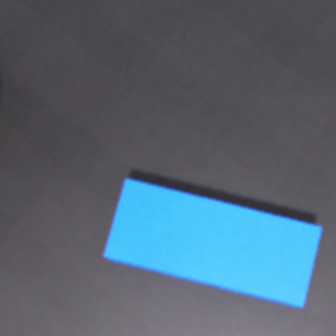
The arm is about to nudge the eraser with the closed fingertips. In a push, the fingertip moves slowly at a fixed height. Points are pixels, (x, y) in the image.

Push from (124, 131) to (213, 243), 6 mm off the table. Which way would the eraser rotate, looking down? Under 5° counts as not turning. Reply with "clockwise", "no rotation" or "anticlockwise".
anticlockwise
